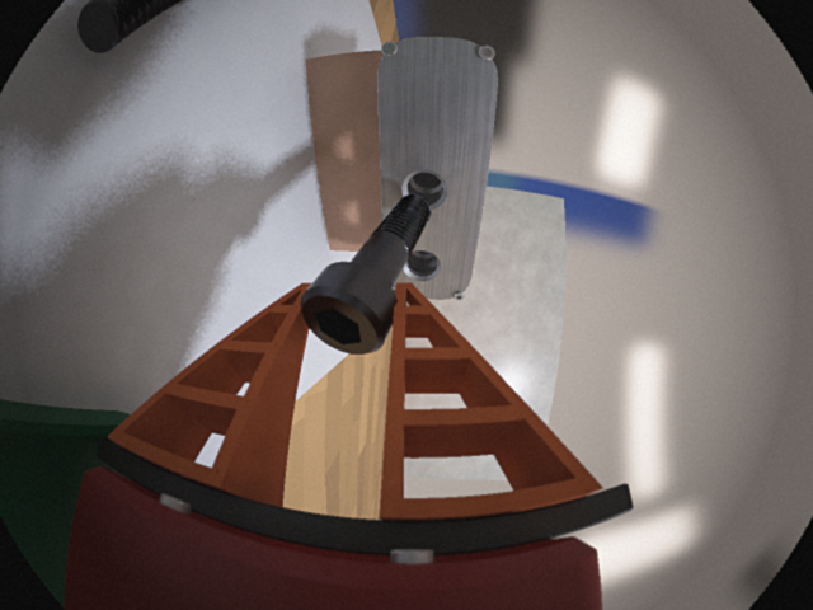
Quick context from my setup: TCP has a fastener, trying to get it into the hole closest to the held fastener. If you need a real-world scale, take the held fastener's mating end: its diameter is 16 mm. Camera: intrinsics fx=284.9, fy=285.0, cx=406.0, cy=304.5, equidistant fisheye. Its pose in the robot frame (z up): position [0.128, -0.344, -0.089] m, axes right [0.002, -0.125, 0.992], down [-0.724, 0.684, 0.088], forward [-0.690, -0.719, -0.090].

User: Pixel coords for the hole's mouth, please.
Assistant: (424, 190)
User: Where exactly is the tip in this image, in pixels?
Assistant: (414, 209)
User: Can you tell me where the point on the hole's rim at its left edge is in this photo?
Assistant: (406, 186)
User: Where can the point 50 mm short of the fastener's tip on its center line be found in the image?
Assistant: (371, 274)
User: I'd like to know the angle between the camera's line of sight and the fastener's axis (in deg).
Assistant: 29°
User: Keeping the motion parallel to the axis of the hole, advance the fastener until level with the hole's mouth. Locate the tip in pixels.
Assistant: (417, 200)
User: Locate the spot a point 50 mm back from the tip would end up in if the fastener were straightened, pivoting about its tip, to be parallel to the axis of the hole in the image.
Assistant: (398, 277)
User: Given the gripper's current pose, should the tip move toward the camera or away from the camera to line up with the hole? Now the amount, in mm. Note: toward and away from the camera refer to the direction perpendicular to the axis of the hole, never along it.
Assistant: Toward, 5.9 mm
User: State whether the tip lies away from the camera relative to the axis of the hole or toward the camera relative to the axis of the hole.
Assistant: Away
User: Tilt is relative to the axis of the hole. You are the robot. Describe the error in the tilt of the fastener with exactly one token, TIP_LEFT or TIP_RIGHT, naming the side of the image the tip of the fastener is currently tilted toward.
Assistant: TIP_RIGHT
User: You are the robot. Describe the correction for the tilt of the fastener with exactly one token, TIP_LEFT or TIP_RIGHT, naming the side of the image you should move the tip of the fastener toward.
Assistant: TIP_LEFT
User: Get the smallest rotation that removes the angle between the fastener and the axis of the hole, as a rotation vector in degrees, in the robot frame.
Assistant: [10, 0, 0]
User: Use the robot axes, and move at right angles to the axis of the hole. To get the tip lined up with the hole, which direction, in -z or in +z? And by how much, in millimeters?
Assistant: +z, 3.4 mm
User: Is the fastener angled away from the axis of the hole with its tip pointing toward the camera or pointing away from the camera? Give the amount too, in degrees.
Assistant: Toward, 2°
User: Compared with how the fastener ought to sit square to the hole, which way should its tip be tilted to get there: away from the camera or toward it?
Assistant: Away from the camera
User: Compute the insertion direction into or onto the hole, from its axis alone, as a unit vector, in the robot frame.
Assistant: [0.00, -1.00, 0.00]
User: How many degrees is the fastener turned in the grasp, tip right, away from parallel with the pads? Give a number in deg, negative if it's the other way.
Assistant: +16
